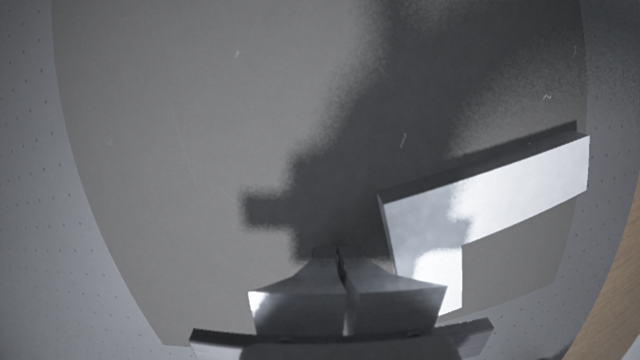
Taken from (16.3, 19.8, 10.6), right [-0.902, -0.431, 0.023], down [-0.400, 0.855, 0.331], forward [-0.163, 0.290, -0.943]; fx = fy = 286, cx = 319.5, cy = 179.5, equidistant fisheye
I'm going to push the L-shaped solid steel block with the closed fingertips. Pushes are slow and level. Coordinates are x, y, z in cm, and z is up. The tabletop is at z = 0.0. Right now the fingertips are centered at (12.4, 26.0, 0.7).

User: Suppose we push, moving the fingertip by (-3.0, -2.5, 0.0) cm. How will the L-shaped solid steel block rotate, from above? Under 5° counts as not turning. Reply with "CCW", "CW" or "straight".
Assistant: straight

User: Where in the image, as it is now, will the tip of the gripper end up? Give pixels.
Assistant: (423, 239)
